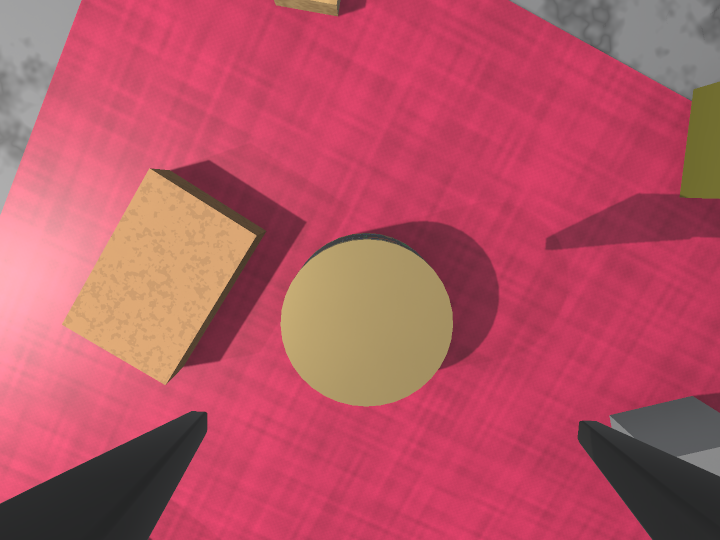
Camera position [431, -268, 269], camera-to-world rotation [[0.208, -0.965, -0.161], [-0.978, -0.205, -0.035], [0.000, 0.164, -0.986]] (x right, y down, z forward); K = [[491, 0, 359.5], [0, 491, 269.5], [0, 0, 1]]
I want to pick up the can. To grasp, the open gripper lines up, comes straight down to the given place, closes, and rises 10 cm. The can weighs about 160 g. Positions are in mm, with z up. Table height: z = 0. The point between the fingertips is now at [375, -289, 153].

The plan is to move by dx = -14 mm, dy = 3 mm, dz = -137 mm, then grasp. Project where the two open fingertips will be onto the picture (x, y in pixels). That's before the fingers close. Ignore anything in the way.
[276, 323] and [452, 328]

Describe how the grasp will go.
It's held firmly, and lifts cleanly.
